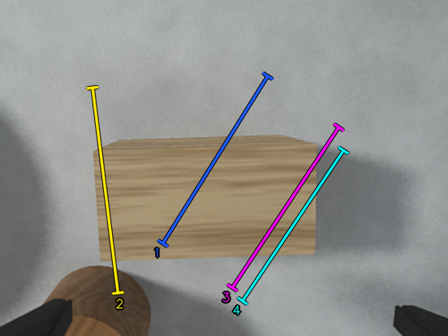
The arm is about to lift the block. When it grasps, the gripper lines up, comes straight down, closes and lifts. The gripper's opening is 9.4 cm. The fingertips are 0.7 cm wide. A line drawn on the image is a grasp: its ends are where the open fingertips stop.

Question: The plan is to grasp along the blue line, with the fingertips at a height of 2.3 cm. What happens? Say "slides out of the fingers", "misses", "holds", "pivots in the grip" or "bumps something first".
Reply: holds
